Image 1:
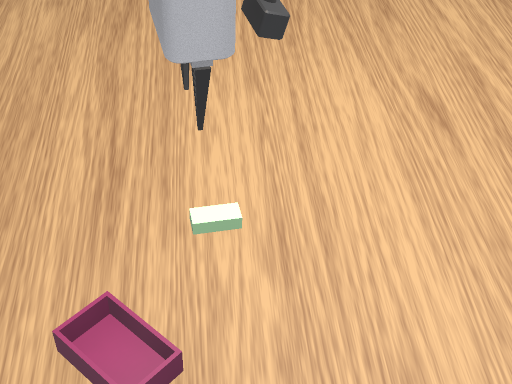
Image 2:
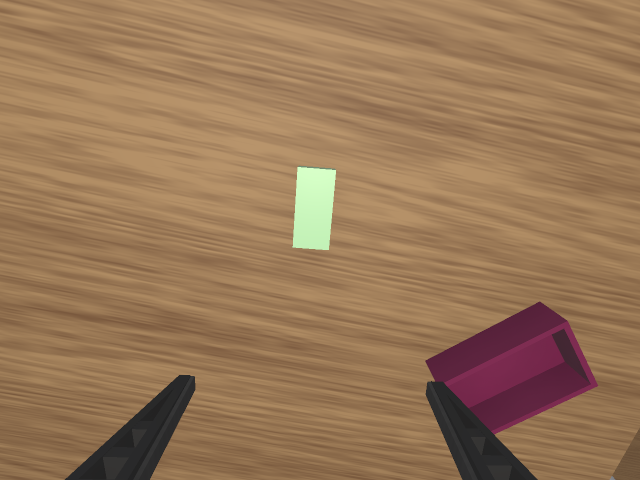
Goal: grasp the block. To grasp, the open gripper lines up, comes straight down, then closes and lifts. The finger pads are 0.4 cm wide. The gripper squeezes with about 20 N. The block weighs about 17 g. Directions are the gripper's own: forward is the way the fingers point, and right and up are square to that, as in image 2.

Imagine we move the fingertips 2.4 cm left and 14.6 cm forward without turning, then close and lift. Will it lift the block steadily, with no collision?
No

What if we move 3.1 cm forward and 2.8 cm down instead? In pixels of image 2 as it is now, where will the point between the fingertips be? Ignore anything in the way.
(311, 390)

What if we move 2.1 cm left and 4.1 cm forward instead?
(256, 308)

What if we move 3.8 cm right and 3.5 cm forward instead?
(420, 320)

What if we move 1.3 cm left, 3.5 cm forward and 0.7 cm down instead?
(277, 333)

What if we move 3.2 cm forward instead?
(313, 321)

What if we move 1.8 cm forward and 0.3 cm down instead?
(312, 353)

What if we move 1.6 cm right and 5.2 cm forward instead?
(353, 298)
